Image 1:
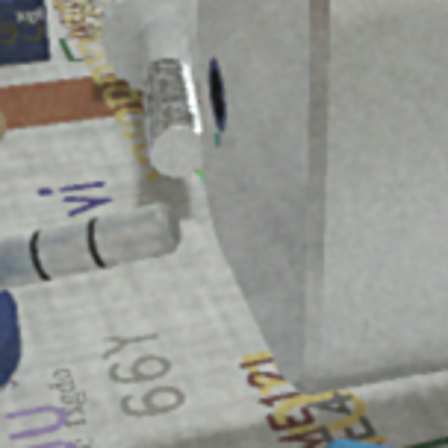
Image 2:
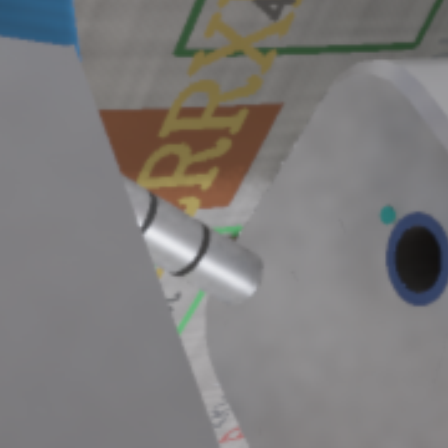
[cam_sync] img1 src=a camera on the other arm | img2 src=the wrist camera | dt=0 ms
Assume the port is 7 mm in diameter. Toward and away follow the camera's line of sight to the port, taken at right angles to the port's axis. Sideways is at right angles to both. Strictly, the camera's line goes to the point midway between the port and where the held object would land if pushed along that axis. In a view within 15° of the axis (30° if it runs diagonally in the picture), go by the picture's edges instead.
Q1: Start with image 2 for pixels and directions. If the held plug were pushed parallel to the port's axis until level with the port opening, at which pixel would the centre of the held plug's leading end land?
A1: (312, 275)
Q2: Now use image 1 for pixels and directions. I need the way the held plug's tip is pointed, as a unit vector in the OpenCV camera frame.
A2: [0.96, -0.21, -0.20]
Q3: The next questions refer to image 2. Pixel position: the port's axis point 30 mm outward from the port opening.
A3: (163, 289)
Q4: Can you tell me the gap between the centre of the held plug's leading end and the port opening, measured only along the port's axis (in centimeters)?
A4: 0.90
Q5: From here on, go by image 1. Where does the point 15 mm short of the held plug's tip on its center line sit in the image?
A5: (60, 251)
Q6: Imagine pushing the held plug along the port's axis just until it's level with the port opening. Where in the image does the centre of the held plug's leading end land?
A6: (246, 216)
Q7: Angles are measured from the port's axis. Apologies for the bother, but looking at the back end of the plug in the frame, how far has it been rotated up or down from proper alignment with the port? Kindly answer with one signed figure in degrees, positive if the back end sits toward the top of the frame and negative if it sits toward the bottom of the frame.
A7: -6°
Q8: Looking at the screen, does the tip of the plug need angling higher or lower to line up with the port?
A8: Lower
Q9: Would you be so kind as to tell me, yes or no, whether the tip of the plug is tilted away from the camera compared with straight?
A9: No
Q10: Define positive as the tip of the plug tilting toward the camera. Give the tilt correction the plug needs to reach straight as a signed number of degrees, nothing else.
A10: -28
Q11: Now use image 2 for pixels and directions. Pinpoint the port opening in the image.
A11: (418, 259)
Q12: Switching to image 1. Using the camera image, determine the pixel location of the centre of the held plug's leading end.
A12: (174, 226)
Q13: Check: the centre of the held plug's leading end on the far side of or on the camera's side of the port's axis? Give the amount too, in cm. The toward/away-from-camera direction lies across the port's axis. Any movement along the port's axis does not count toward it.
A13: 0.79 cm to the camera's side
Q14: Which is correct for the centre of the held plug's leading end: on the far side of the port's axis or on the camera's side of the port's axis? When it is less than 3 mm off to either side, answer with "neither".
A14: Camera's side
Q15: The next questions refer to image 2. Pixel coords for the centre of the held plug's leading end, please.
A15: (247, 282)
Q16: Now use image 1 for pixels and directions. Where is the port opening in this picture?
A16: (217, 95)
